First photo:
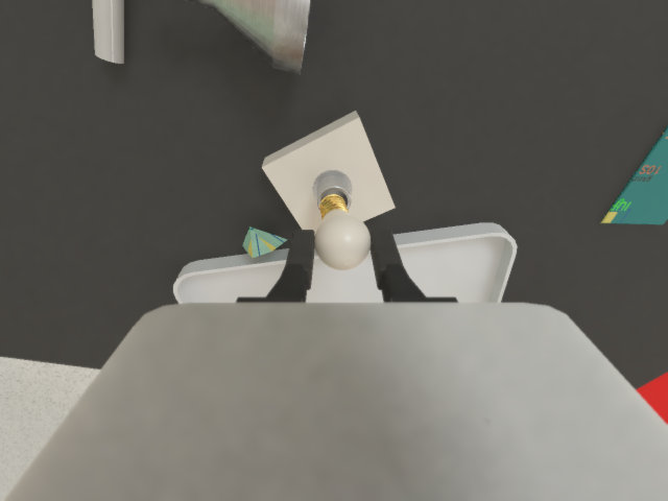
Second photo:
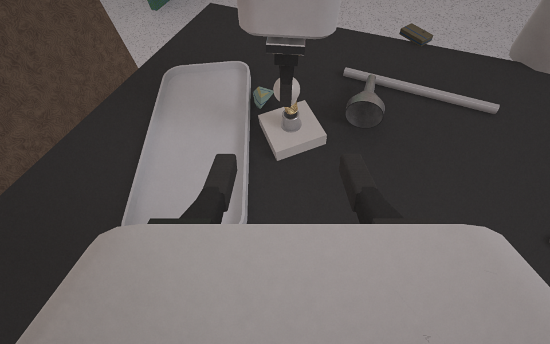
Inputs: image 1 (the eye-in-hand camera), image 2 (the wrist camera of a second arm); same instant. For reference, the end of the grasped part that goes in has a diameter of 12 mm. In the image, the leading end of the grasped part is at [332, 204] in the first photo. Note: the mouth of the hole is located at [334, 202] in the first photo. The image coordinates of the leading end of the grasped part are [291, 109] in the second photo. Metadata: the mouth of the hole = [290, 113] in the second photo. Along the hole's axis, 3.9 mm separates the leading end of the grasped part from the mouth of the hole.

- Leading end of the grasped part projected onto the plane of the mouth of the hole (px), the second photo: [291, 112]
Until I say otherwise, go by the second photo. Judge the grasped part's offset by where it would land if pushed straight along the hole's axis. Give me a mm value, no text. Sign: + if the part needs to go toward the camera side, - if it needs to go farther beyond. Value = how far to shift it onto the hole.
1
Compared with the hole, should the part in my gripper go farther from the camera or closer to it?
It should go closer to the camera.
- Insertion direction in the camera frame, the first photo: [-0.06, -0.60, 0.80]
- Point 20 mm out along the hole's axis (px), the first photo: [337, 225]
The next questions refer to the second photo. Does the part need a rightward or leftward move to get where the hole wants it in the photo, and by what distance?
Leftward, 1 mm
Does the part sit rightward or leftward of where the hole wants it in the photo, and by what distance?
Rightward, 1 mm
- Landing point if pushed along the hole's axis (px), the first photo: [331, 200]
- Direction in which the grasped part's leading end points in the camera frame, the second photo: [0.19, 0.45, 0.87]
